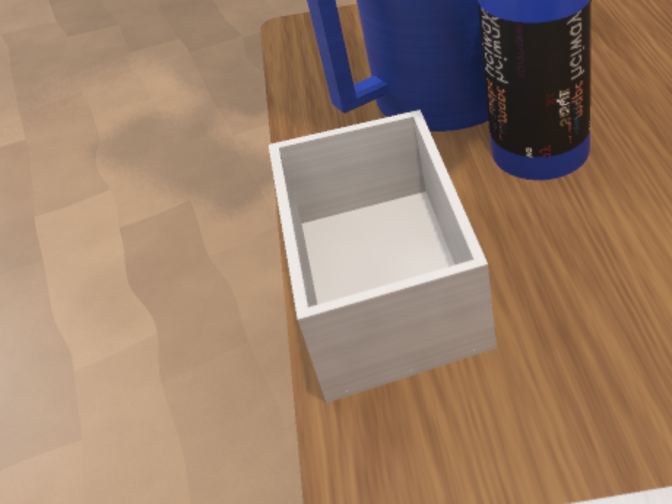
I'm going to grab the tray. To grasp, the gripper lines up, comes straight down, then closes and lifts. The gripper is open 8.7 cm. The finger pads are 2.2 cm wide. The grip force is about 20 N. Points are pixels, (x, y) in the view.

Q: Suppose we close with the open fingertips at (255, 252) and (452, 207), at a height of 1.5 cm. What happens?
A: It's held firmly, and lifts cleanly.
